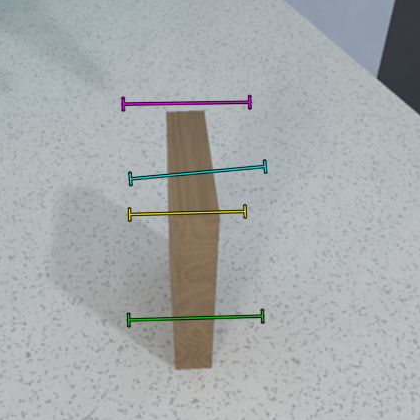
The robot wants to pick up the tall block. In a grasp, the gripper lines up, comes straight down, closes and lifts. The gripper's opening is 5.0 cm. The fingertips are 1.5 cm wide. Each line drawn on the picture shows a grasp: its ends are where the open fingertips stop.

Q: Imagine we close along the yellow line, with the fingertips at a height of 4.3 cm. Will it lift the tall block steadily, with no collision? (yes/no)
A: yes
